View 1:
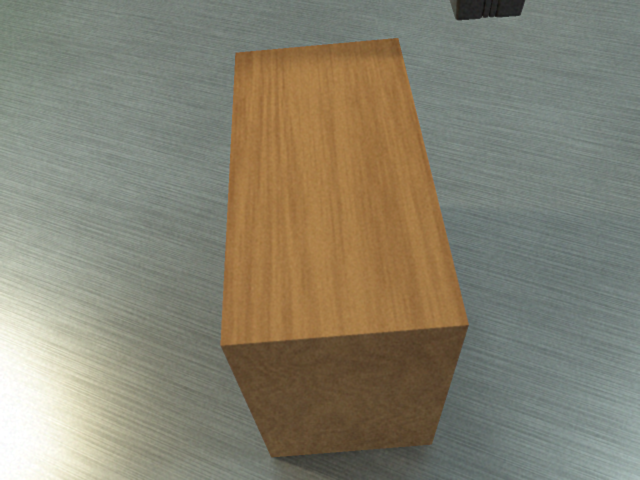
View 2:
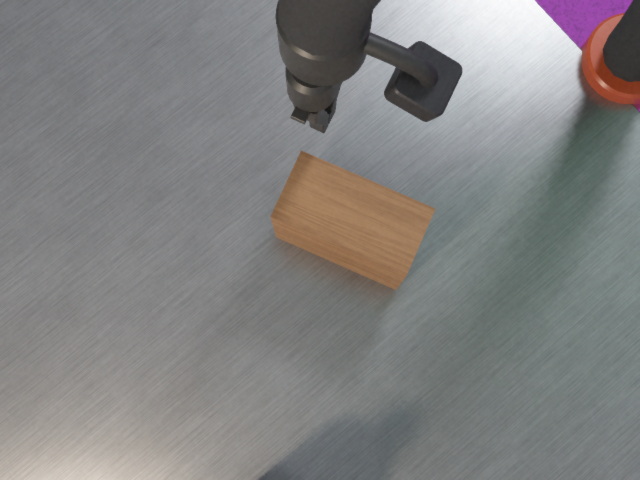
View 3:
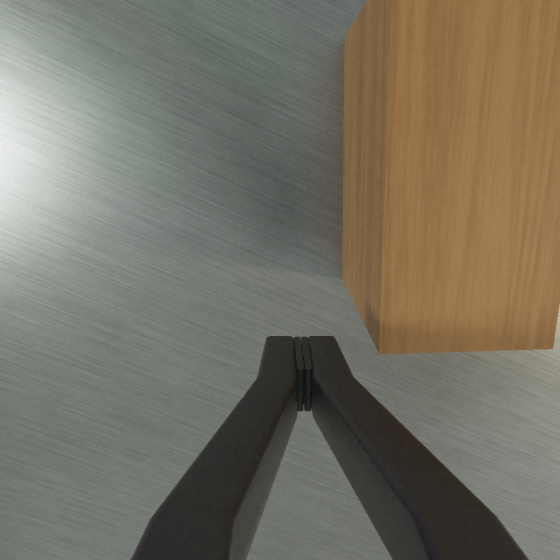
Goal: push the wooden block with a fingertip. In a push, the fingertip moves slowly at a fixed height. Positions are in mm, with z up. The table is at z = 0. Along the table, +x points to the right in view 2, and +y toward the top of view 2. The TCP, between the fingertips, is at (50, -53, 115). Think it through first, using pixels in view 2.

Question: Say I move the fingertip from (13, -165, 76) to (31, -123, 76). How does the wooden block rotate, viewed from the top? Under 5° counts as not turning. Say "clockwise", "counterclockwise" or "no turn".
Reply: Center of mass: (351, 223)
Path: (281, 253) to (301, 207)
Looking along the push, its line passes 45 mm left of the center of mass.
Pushing on the left turns it clockwise.
Answer: clockwise
